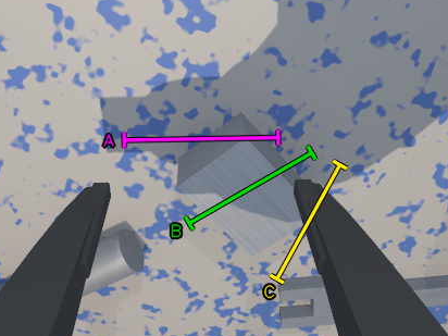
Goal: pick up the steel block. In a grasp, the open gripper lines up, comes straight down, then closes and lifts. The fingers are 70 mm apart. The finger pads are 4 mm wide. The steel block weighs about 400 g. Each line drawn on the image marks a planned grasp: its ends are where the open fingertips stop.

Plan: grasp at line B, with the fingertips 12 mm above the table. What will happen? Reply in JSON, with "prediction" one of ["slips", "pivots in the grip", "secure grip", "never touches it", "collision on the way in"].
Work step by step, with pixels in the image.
Open fingertips: (189, 223) and (311, 152)
Way in: clear.
The fingers overlap it by 12 mm from their tips.
Width at the pads: 39 mm
Once gripped, the pads press on it about 5° from head-on.
Weight: about 400 g
Center of mass: (246, 185), 2 mm horizontally from the middle of where it's gripped
The pads can hold that.
Answer: {"prediction": "secure grip"}
